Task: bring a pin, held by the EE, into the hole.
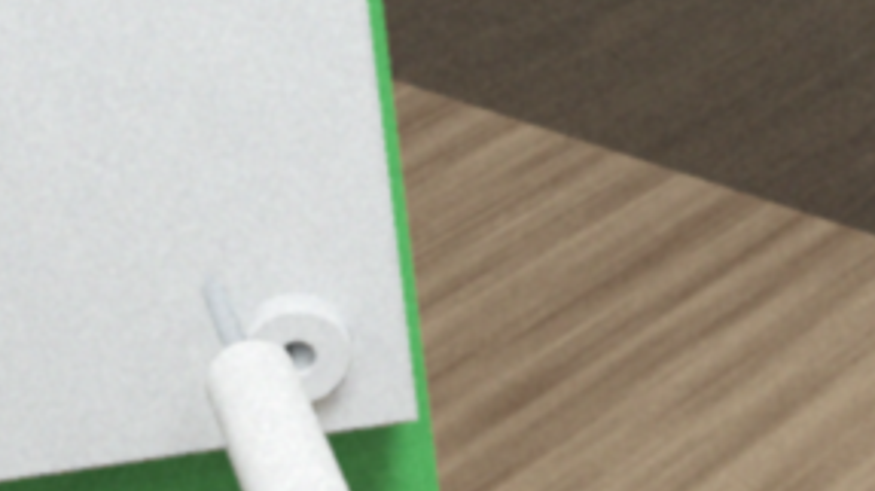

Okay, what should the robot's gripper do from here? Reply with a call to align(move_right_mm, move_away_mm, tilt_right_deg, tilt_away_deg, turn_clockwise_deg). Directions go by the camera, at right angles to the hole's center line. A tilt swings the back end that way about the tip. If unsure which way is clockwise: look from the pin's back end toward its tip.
align(7.1, 14.8, -10, -8, 0)
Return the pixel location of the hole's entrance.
(297, 357)
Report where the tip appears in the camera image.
(206, 273)
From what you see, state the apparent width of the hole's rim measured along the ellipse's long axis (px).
37
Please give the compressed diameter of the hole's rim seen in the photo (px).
32
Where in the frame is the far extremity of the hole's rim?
(298, 373)
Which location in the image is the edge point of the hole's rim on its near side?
(295, 341)
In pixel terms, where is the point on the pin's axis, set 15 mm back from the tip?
(250, 382)
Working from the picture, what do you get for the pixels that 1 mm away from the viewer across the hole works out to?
9.5
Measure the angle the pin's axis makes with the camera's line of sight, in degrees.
37
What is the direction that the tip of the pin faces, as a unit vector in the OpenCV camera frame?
[-0.33, -0.68, 0.65]
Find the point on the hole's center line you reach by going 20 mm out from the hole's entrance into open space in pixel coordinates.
(313, 477)
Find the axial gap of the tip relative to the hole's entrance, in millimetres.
10
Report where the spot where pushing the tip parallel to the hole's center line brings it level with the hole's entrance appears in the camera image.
(202, 218)
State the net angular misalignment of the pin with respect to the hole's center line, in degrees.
13
